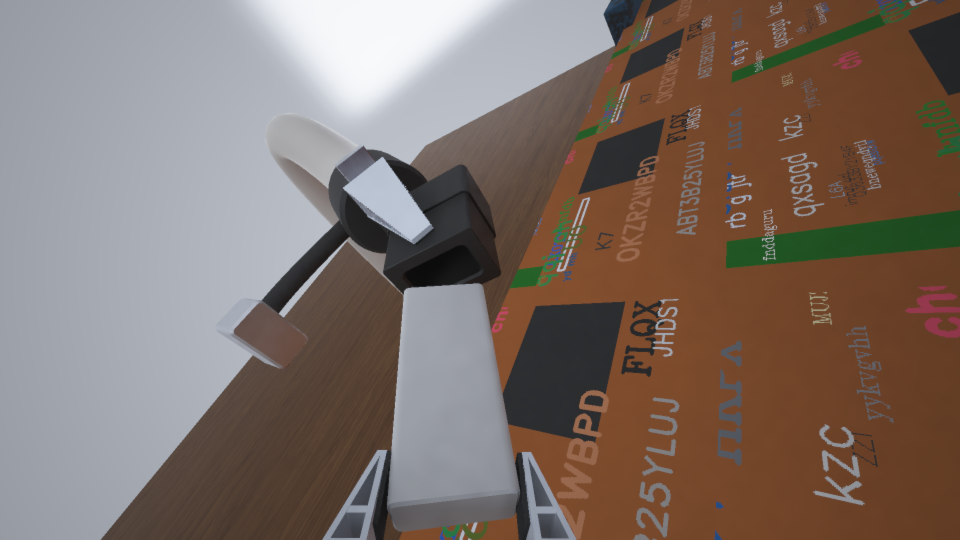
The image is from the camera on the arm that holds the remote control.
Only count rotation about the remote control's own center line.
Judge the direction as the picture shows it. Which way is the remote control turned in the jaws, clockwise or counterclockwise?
Counterclockwise
